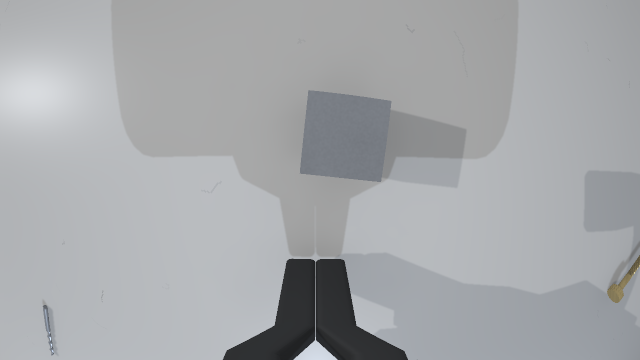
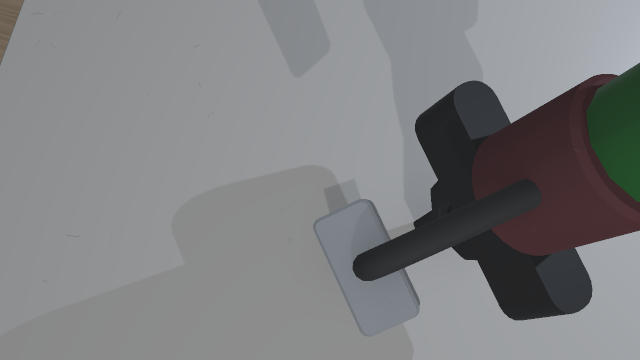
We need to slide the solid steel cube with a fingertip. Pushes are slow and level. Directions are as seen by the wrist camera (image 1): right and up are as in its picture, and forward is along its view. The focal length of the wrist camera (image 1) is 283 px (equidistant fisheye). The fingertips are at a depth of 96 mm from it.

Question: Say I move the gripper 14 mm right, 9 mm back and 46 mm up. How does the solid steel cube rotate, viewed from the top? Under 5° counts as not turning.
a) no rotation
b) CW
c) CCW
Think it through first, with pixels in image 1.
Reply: The push goes from (315, 271) to (359, 135).
In image 1, it goes mostly up.
The center of mass is at (342, 135).
The push's line passes right of the center of mass.
Pushing up, right of the center of mass, turns it counterclockwise.
Answer: c

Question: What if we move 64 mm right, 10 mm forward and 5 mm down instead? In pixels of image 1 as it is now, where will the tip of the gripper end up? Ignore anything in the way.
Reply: (466, 267)
